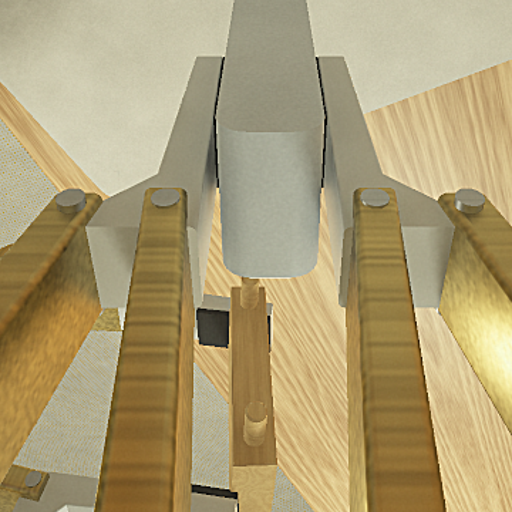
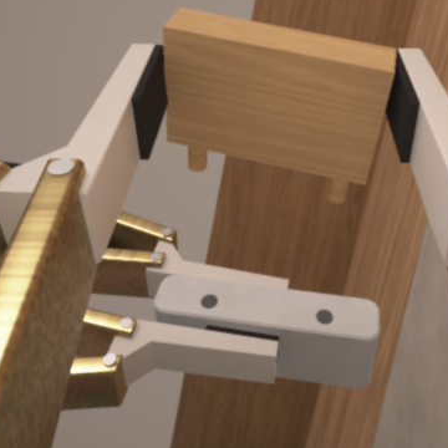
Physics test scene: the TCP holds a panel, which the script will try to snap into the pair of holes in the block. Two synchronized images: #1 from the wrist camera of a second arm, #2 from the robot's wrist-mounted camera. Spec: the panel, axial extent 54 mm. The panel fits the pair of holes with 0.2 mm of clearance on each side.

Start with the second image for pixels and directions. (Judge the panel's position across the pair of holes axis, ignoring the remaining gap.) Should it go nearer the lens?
No
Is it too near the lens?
Yes
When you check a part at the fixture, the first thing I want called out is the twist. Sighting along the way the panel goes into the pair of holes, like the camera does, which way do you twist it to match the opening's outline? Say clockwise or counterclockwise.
counterclockwise
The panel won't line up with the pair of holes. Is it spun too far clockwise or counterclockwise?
It's spun 4° too far clockwise.
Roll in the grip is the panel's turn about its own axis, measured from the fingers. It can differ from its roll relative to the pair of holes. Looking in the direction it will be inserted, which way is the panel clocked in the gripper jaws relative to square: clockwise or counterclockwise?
Clockwise
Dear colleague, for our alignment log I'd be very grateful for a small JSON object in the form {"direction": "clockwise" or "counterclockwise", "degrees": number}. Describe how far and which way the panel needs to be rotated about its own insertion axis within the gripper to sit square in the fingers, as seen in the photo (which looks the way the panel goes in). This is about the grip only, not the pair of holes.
{"direction": "counterclockwise", "degrees": 12}
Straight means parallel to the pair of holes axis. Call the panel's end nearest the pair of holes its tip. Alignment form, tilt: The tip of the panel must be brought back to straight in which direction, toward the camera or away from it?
The tip must be brought back 4° toward the camera.
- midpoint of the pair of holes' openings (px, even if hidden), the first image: [262, 150]
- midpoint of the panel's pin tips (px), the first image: [253, 336]
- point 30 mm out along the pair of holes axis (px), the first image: [263, 242]
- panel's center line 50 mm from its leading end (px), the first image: [246, 427]
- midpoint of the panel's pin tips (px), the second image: [265, 182]
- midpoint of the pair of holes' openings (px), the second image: [266, 308]
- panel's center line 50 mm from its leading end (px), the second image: [280, 48]
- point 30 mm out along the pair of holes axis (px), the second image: [266, 255]
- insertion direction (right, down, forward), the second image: [-0.02, 0.85, 0.52]
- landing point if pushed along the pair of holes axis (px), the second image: [265, 315]
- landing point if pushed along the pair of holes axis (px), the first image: [249, 150]
